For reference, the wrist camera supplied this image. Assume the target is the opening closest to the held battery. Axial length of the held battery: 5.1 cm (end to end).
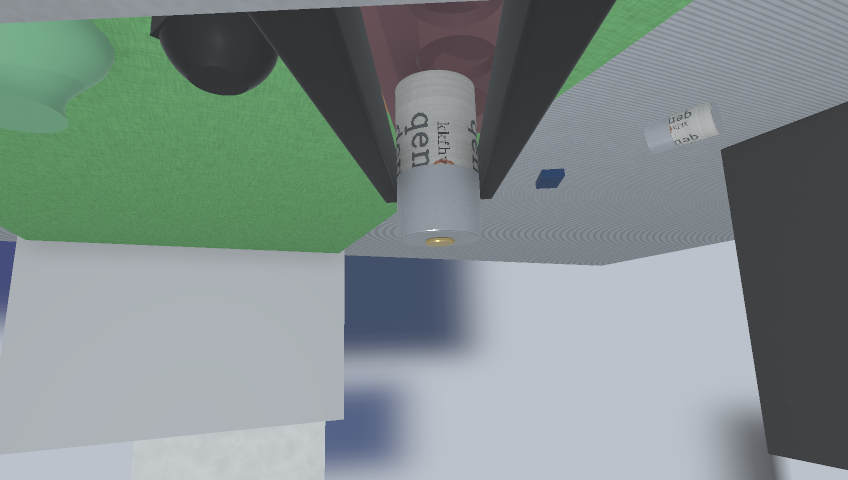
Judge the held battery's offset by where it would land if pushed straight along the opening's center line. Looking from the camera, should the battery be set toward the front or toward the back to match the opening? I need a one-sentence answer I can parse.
It should be set toward the front.
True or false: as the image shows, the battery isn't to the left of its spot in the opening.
False
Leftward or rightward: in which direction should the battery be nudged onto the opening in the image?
Rightward
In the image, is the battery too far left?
Yes
